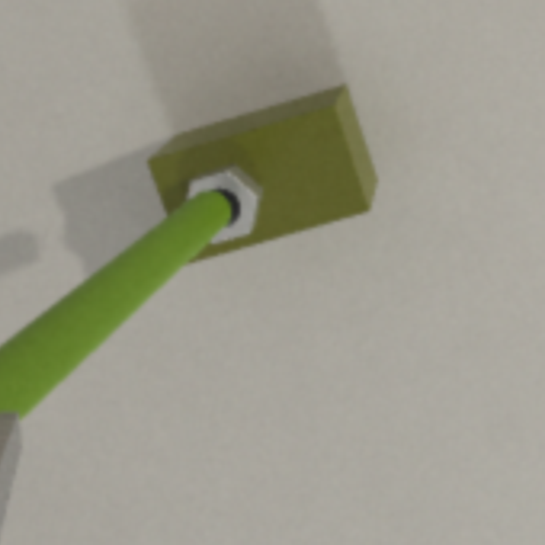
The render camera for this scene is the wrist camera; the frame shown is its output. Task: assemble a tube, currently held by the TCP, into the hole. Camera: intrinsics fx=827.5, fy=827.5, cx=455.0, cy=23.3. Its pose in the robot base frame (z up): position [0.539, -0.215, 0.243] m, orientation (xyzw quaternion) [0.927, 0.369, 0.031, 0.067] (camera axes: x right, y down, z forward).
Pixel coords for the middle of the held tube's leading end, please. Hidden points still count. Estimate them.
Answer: (209, 211)
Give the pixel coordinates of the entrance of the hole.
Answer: (220, 208)
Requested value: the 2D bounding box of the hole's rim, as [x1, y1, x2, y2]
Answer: [198, 188, 241, 228]
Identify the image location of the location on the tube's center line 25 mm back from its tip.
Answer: (165, 249)
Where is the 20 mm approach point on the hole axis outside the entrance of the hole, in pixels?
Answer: (197, 238)
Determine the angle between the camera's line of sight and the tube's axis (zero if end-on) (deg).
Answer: 28
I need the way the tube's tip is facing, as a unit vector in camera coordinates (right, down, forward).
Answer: [0.09, -0.11, 0.99]
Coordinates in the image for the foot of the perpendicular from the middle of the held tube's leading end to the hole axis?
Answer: (204, 229)
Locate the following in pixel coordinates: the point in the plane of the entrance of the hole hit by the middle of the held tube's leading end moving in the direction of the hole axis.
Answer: (225, 191)
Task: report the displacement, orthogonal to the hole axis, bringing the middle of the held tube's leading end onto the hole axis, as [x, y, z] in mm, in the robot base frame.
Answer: [2.1, -4.5, 0.0]
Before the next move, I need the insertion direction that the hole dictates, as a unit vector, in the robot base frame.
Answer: [0.00, 0.00, -1.00]
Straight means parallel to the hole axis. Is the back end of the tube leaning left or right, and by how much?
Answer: Left, 6°
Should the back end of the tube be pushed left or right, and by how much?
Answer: Right, 6°
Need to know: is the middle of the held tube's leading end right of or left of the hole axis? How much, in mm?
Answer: 2 mm right
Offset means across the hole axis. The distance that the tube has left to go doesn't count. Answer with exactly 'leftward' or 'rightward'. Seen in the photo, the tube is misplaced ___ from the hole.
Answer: rightward
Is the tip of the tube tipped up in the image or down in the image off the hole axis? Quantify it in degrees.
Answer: 2° down
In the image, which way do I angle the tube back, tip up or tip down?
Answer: Tip up
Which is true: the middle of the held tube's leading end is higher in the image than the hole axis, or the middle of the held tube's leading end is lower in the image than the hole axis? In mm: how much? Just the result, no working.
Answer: 5 mm higher
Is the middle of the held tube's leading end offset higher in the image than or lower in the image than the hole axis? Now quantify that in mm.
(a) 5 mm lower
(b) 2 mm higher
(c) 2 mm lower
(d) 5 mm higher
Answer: d
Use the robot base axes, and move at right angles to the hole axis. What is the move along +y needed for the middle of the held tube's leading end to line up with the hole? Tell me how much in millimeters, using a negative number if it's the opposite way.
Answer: -5
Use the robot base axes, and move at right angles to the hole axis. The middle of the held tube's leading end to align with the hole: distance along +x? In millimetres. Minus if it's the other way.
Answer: 2
